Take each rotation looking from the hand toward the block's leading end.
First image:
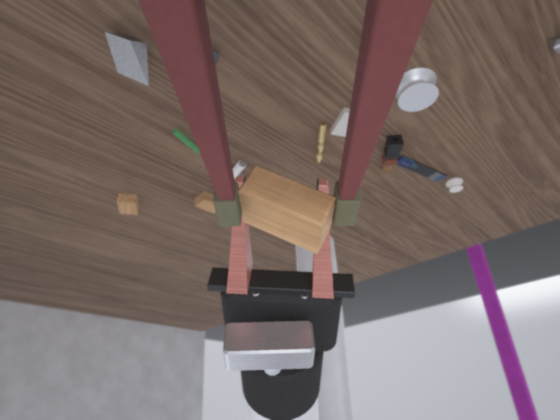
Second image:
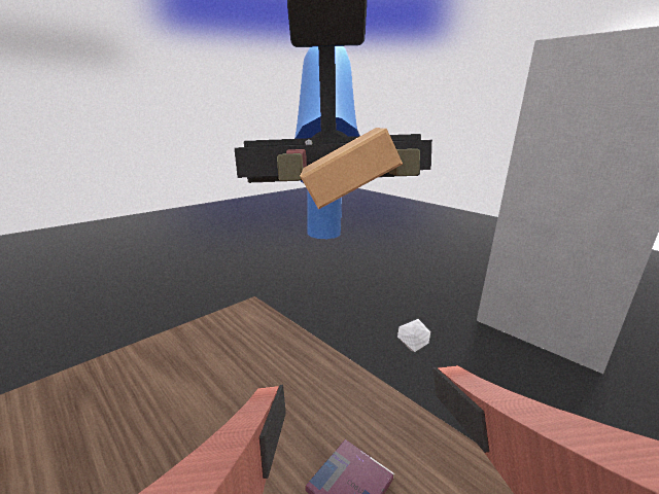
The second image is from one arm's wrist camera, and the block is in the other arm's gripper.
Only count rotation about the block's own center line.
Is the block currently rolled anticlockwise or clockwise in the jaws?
Clockwise

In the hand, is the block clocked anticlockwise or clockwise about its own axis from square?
Clockwise
